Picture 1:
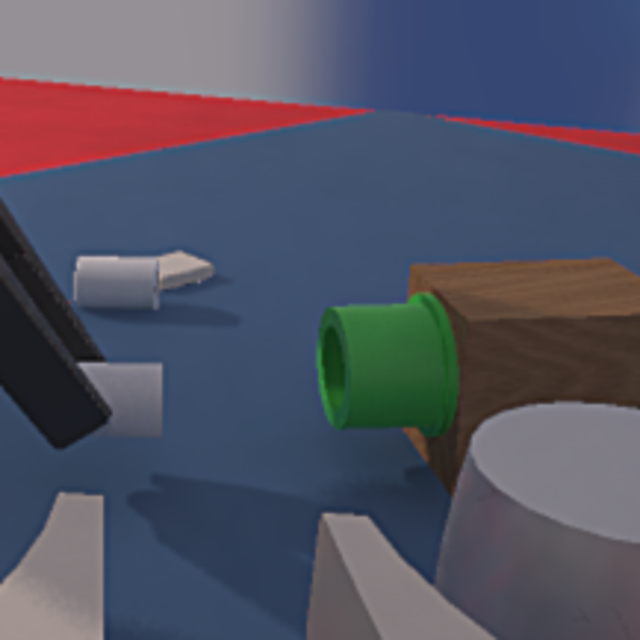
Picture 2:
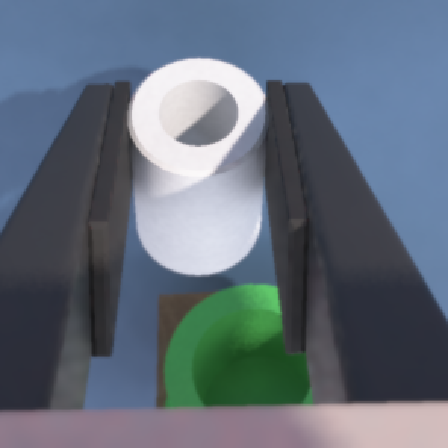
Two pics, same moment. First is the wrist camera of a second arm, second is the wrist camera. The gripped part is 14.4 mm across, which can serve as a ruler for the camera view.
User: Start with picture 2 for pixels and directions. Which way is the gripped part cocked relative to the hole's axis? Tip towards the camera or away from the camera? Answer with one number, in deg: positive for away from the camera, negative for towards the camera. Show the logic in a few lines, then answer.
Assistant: If it were straight, the gripped part would be seen about 30° from end-on
It's seen about 29° from end-on
Its tail end leans 30 - 29 = 1° towards the camera, so its tip points away from the camera
Final answer: +1
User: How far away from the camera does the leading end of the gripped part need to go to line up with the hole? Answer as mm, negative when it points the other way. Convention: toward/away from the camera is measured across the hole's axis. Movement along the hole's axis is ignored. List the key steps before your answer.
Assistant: Picture 2: tip at (198, 217), hole at (252, 366)
Picture 1: tip at (161, 401), hole at (333, 367)
Let g be the gap along the axis, d the offset away from picture 2's camera, and s the offset to the right in picture 2
s ≈ -3.9 mm
In picture 2 it looks 17.2 mm out along the axis: 0.38 g + 0.92 d + 0.03 s = 17.2
In picture 1 it looks 32.9 mm out along the axis: 0.97 g + 0.08 d + 0.24 s = 32.9
Solving: g = 34.5 mm, d = 4.6 mm
Final answer: -4.6
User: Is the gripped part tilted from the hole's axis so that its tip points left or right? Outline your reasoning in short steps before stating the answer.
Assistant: Tip at (198, 217)
20 mm back along its center line: (198, 123)
If it were straight, that would be at (181, 121)
The difference has a component of 16.4 px right
At about 9.73 px/mm, that's 16.4 / 9.73 = 1.7 mm
Its tail end leans asin(1.7 / 20) = 5° that way, so its tip points left
Final answer: left
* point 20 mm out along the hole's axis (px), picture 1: (232, 371)
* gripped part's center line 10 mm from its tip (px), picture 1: (110, 400)
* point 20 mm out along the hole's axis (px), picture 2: (244, 302)
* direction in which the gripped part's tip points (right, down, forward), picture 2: [-0.04, 0.64, 0.77]
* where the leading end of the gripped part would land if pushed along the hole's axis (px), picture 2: (220, 340)
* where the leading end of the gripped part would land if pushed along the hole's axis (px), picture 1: (338, 395)
